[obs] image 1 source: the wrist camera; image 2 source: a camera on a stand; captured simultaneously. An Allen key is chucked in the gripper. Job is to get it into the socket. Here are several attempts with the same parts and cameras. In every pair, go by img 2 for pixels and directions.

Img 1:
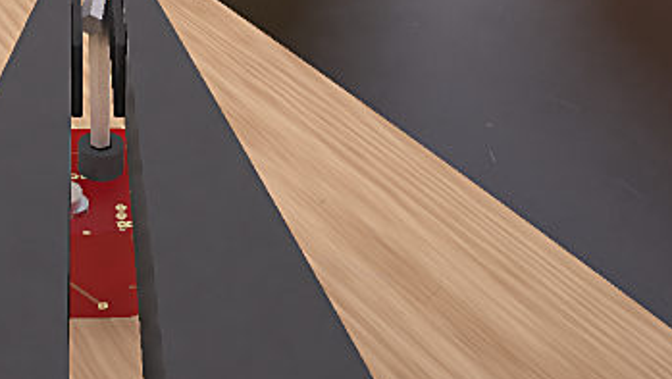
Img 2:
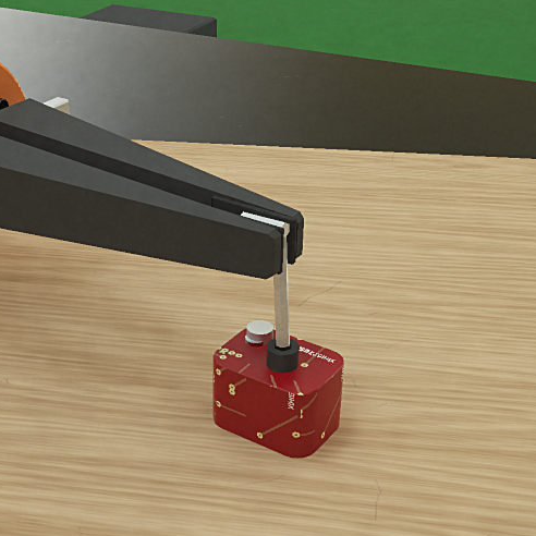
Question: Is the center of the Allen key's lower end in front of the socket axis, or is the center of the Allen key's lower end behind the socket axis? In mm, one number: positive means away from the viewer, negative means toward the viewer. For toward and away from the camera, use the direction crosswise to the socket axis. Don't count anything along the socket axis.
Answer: 0.2
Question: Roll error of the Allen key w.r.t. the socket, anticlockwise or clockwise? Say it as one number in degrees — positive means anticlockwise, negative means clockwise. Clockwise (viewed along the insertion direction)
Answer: -7
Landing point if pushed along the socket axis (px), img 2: (283, 345)

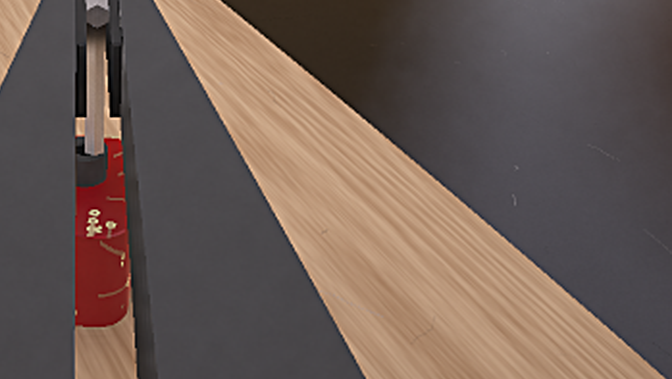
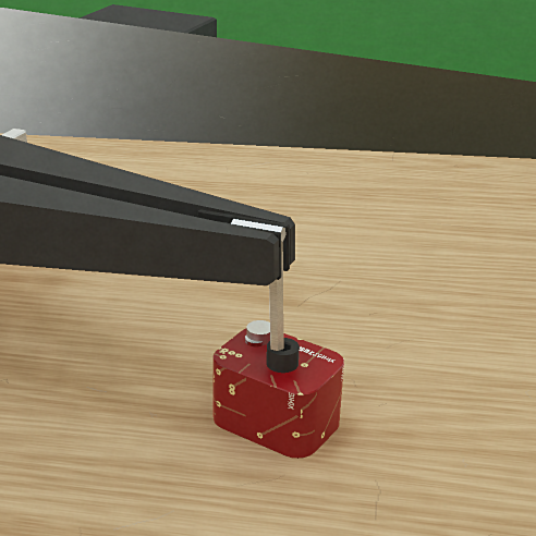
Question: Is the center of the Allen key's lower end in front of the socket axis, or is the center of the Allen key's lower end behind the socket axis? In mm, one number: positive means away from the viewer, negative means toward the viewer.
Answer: -1.3
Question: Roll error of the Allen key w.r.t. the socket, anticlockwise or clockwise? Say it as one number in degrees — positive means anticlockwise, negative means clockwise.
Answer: 7
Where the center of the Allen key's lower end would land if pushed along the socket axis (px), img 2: (277, 348)

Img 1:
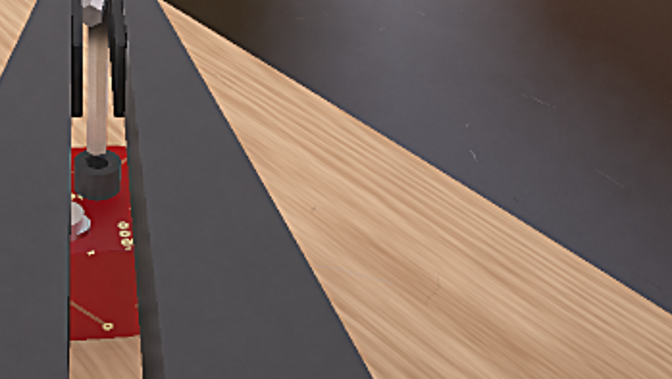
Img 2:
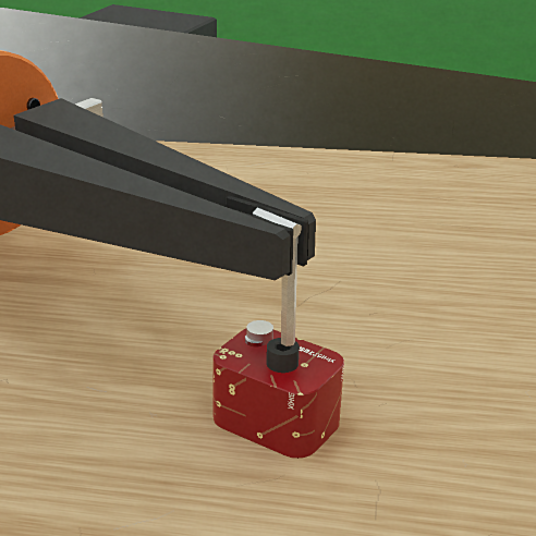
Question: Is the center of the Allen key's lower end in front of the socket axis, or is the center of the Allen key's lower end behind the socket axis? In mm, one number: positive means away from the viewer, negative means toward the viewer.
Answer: -0.8
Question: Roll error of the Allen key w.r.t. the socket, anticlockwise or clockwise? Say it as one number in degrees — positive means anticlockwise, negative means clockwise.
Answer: -13
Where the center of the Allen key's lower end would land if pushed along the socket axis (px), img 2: (287, 347)

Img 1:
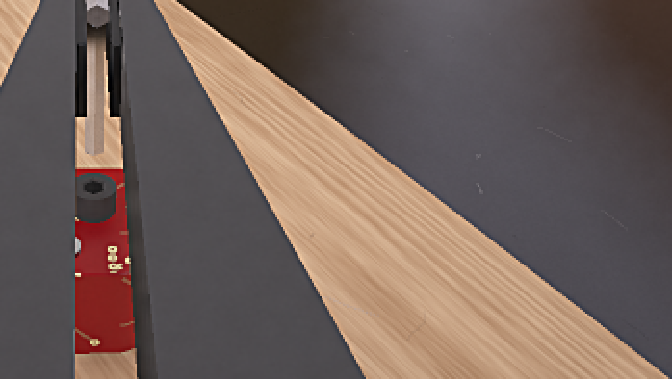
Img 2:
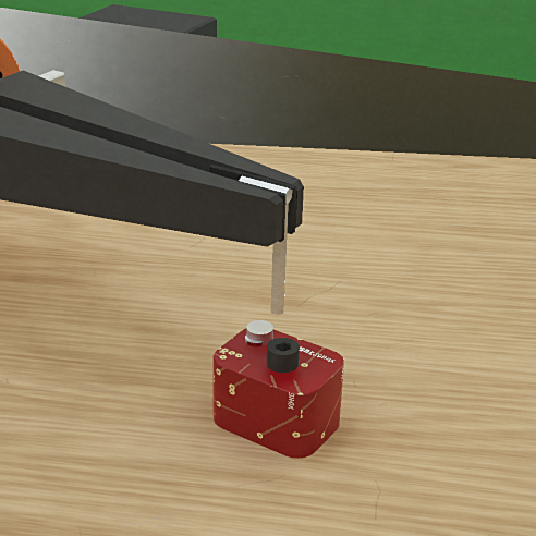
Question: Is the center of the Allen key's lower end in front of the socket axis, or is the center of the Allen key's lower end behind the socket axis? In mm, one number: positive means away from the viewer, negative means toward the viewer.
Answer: 1.2
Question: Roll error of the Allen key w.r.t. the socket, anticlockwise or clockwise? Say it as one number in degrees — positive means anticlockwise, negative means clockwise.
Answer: 0
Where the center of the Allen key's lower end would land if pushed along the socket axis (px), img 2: (276, 343)
